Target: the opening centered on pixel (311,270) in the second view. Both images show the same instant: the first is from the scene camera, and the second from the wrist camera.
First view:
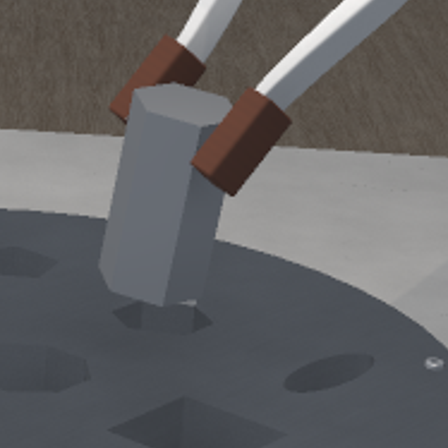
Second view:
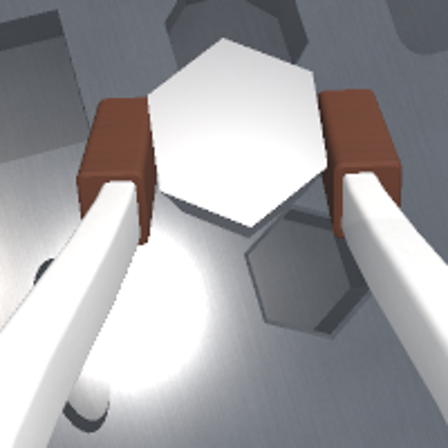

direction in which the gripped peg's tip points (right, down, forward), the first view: [-0.18, 0.90, 0.39]
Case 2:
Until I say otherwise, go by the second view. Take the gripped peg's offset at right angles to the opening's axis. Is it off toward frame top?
Yes
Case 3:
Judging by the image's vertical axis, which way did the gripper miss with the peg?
Up
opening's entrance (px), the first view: (163, 314)
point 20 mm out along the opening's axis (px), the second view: (332, 267)
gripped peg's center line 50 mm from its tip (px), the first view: (187, 104)
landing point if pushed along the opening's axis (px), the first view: (144, 349)
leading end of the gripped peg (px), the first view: (149, 281)
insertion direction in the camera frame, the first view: [-0.07, 0.95, 0.31]
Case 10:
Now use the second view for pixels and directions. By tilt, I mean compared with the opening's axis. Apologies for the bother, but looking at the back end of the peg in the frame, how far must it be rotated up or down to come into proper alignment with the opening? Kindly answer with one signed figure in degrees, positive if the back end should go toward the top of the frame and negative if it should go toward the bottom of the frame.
+2°
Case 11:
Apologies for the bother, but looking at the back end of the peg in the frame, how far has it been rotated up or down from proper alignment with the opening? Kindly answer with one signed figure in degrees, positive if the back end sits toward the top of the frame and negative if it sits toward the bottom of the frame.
-2°
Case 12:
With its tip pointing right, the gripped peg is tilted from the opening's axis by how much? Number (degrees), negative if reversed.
8
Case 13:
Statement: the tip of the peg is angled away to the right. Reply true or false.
true
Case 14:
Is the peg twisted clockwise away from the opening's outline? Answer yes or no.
Yes
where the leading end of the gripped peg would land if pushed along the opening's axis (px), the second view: (227, 181)
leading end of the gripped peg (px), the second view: (238, 168)
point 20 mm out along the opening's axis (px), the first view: (169, 245)
